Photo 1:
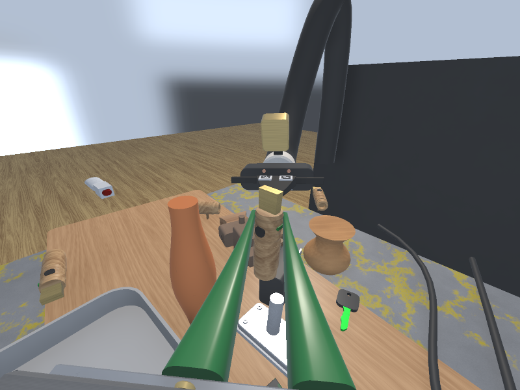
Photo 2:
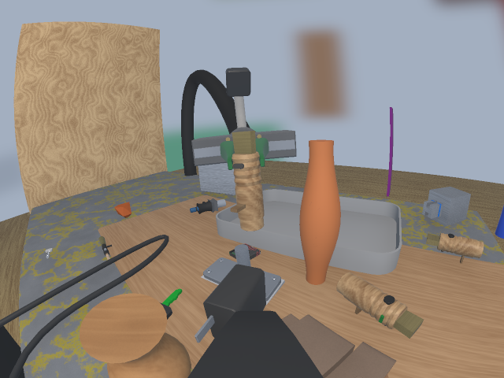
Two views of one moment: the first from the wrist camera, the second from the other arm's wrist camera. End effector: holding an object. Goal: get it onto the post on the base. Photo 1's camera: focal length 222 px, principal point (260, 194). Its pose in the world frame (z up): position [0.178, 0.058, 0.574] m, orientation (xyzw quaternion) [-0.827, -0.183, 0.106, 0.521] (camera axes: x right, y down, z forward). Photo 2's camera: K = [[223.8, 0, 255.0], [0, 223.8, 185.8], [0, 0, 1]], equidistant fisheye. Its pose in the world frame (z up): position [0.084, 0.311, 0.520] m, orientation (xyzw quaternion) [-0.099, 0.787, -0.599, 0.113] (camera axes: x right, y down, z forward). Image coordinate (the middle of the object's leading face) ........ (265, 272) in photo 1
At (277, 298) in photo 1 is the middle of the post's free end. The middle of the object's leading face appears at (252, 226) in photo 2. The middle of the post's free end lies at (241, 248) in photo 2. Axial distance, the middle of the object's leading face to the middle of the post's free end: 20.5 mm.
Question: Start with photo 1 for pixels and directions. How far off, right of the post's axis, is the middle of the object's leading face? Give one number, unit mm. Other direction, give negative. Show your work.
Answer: Leading end at (265, 272), post at (277, 298)
Gap along the axis ≈ 20.5 mm
Pushed straight on, it lands at (263, 293)
Its miss has a component of 14.6 px left
Scale that way ≈ 1.32 px/mm
Offset = 14.6 / 1.32 = 11.1 mm
=> -11.1
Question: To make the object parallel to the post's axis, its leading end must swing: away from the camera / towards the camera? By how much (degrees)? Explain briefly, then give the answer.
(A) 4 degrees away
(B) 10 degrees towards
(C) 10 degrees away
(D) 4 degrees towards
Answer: Leading end at (265, 272)
50 mm back along its center line: (269, 213)
If it were straight, that would be at (271, 211)
The difference has a component of 2.2 px towards the camera
At about 0.68 px/mm, that's 2.2 / 0.68 = 3.2 mm
Its back end leans asin(3.2 / 50) = 4° that way, so its leading end points away from the camera
=> D
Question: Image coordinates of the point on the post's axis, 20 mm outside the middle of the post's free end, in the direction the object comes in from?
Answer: (279, 277)
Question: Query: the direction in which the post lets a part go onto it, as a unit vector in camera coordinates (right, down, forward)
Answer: [-0.07, 0.93, 0.37]
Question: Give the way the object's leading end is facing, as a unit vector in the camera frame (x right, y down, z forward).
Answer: [-0.04, 0.90, 0.43]
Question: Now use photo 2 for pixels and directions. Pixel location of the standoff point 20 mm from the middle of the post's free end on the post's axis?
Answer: (237, 226)
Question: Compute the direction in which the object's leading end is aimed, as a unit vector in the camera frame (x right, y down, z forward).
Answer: [0.08, 0.96, 0.27]
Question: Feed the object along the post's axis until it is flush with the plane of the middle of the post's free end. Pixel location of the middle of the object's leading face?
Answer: (255, 249)
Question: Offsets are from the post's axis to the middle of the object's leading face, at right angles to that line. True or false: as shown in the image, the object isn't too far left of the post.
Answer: True
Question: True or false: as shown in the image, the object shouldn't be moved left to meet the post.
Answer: False
